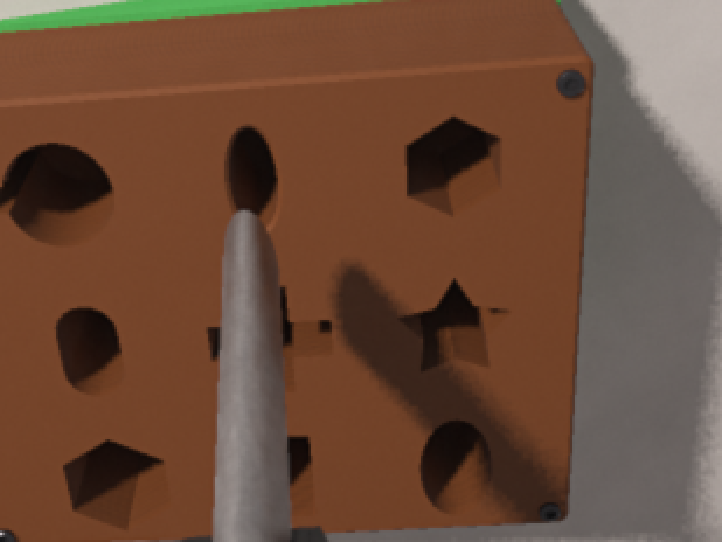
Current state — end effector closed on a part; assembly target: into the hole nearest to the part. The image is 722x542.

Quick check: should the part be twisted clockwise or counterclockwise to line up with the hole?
clockwise

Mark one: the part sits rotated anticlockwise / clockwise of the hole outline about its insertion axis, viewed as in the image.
anticlockwise

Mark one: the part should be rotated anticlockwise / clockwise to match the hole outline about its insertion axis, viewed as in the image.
clockwise

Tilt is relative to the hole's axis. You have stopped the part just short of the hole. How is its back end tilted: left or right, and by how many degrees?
Right, 3°

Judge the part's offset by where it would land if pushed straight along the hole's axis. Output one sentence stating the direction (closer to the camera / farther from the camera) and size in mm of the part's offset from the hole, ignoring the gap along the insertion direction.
The part is 4 mm farther from the camera.

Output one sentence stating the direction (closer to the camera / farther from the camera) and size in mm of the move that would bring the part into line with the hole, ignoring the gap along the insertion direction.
Move it 4 mm closer to the camera.

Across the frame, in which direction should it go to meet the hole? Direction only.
left

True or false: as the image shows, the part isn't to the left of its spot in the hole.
True
